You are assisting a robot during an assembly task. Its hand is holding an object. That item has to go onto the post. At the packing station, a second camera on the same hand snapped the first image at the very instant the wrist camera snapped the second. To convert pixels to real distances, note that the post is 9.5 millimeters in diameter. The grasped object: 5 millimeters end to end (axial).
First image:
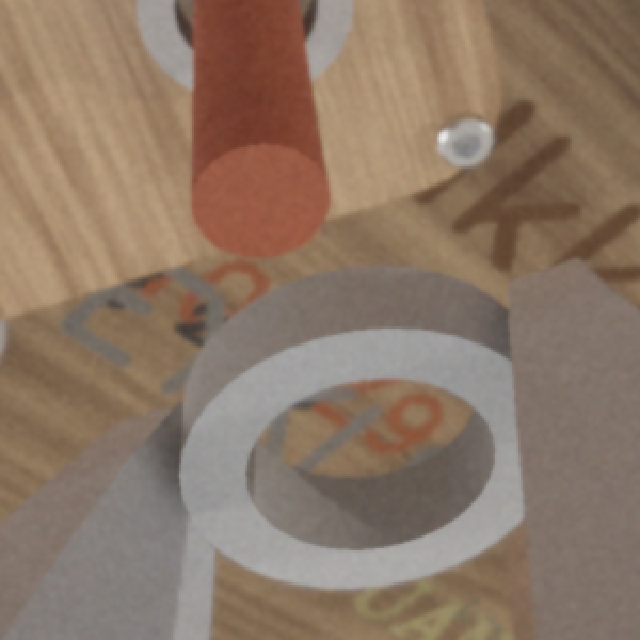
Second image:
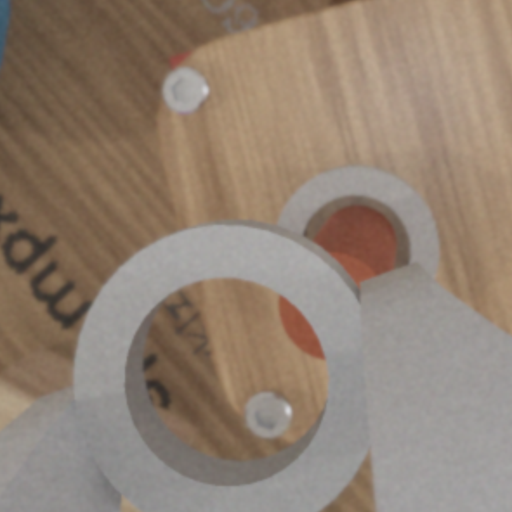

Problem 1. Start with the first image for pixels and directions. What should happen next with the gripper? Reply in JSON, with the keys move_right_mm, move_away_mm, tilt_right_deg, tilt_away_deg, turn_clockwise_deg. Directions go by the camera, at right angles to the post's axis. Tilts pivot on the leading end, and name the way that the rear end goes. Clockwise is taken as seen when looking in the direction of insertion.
{"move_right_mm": -4.8, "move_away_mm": -0.5, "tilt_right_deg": 2, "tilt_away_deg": -3, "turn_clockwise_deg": 0}
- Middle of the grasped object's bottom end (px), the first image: (364, 397)
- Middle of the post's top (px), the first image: (261, 202)
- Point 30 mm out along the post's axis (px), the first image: (289, 573)
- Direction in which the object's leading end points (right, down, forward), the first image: [-0.13, -0.51, 0.85]
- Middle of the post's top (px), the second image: (332, 306)
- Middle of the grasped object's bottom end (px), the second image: (237, 363)
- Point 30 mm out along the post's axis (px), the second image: (285, 424)
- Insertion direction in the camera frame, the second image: [0.13, 0.00, 0.99]
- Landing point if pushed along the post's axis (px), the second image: (277, 302)
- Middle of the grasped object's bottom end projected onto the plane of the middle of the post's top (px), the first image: (331, 199)
